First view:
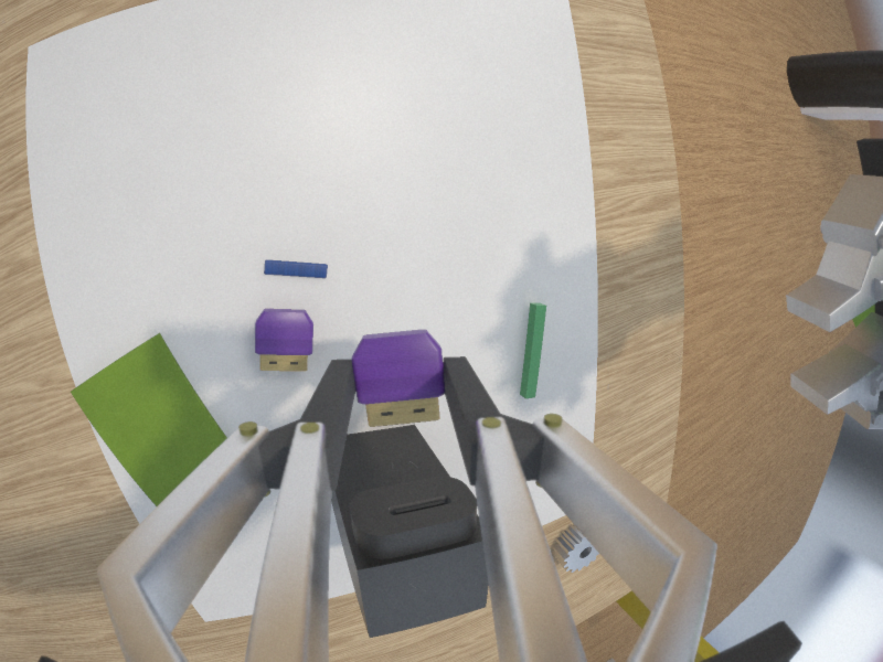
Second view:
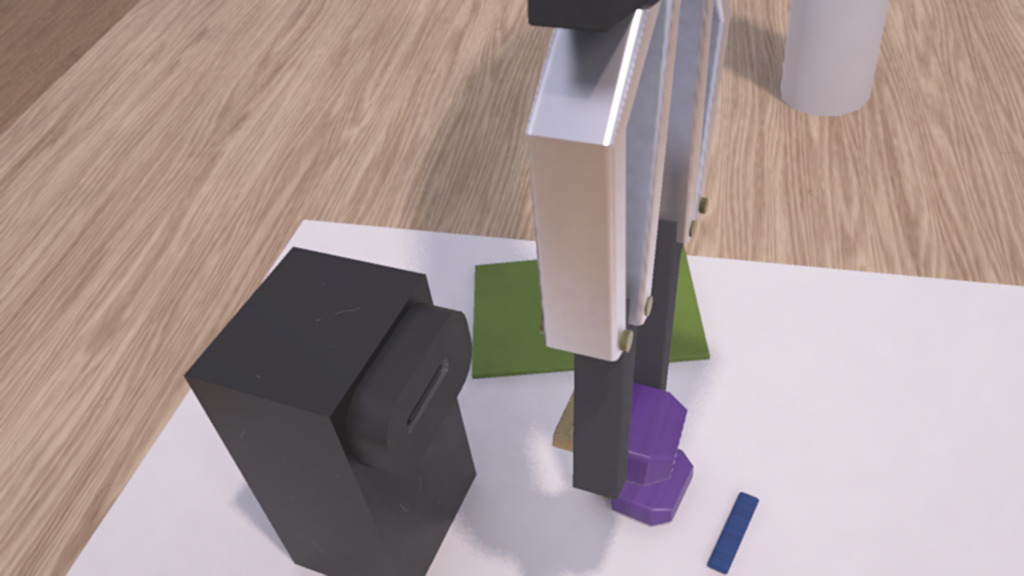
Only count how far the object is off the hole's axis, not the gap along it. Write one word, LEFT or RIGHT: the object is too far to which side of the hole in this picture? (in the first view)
LEFT
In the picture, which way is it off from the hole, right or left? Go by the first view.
left
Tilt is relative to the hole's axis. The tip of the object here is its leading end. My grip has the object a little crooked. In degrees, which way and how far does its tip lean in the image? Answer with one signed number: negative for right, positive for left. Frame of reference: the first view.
-5°
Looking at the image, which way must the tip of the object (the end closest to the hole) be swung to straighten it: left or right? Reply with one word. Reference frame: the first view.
left
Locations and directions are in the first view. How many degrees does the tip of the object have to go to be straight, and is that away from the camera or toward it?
5°, away from the camera
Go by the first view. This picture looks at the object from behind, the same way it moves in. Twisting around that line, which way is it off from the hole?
Clockwise.
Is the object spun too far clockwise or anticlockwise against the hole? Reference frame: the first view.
clockwise
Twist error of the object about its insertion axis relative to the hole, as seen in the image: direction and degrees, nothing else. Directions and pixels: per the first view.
clockwise 15°
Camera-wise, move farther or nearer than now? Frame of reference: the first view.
Farther
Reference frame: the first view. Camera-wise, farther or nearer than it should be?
Nearer
